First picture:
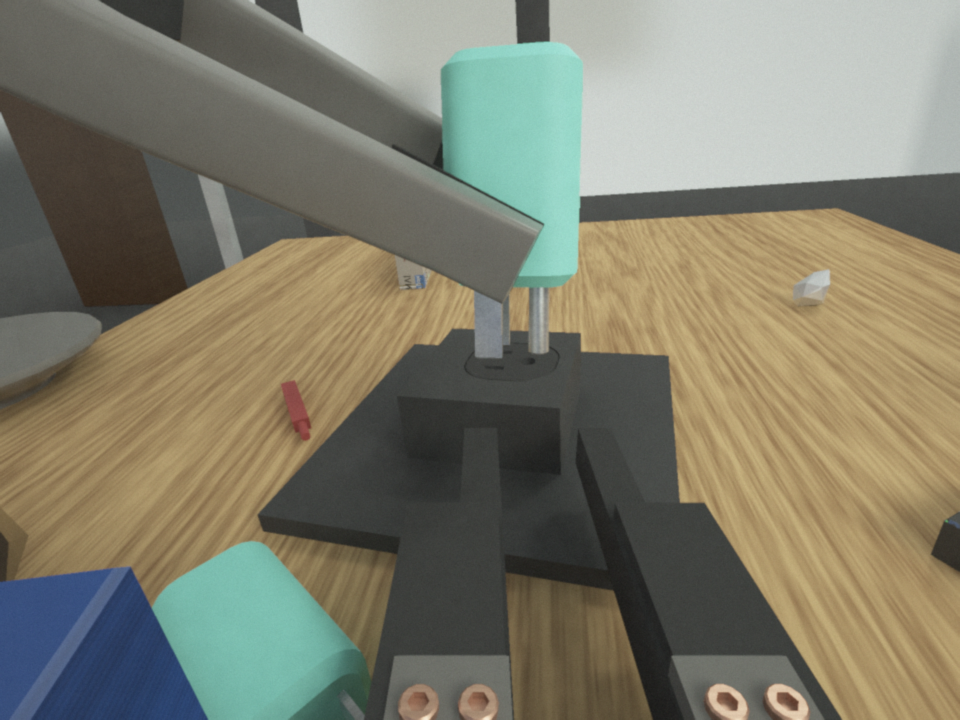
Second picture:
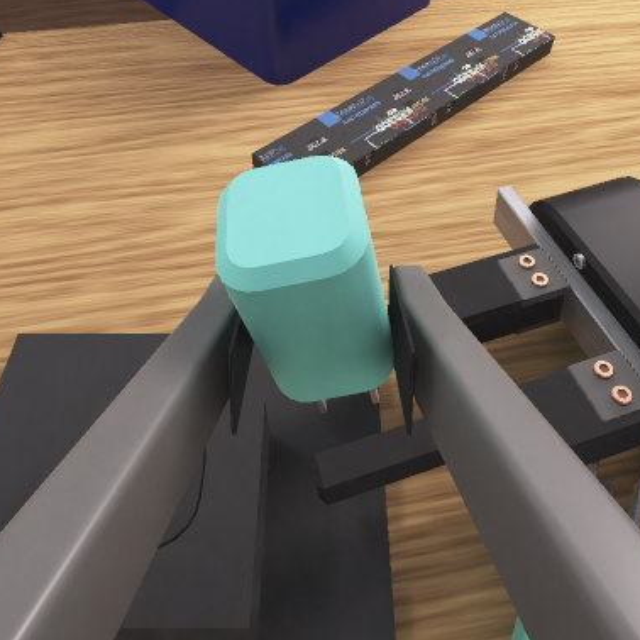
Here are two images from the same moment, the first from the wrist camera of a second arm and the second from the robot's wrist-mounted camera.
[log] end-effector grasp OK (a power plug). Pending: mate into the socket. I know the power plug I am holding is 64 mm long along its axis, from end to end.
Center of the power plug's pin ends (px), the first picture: [514, 352]
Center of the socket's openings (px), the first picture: [511, 360]
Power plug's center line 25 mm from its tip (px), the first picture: [514, 247]
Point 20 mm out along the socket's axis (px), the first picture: [508, 308]
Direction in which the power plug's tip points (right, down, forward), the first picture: [0.02, 0.97, 0.26]
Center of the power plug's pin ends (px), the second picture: [346, 376]
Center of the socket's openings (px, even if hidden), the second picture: [145, 478]
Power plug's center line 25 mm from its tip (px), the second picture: [327, 323]
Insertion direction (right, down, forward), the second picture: [0.00, 0.71, 0.70]
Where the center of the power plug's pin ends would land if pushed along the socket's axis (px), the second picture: [343, 424]
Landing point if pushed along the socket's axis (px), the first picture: [519, 449]
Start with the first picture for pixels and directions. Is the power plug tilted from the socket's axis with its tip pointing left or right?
Left
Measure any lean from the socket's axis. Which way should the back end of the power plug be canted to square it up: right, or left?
It should be canted left.
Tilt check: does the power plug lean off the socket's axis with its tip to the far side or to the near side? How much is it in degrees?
11° to the near side
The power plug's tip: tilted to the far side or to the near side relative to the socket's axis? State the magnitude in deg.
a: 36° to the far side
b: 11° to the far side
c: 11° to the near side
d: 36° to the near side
c
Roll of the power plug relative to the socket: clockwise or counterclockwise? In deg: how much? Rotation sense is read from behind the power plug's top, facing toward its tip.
6° counterclockwise
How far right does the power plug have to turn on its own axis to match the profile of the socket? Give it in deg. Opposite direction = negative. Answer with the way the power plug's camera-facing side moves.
-6
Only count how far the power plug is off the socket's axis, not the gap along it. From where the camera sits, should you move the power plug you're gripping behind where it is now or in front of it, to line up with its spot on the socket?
Behind
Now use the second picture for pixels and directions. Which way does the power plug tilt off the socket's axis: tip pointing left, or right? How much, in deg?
11° right
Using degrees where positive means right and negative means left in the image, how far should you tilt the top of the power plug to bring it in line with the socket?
11°
